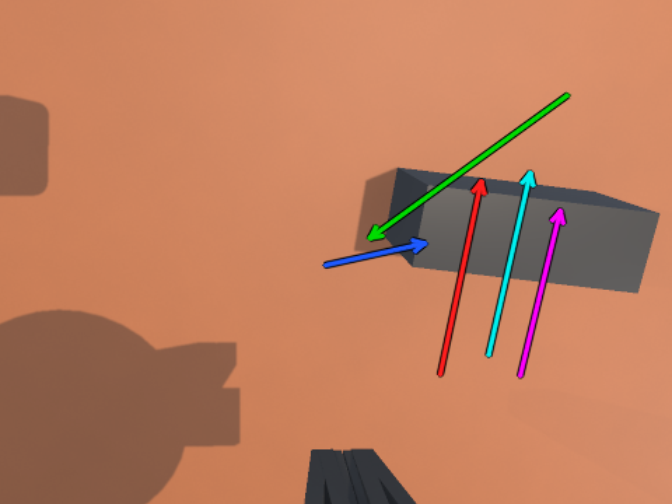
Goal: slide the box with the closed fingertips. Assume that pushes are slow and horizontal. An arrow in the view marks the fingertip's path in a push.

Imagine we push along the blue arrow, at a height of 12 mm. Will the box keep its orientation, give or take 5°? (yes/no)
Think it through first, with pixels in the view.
The push goes from [325, 265] to [424, 243].
In the view, it goes mostly right.
The center of mass is at [510, 226]. Projected to the push's height, it's at [505, 223].
The push's line passes through the center of mass.
Pushing right, through the center of mass, slides it with almost no turn.
Answer: yes
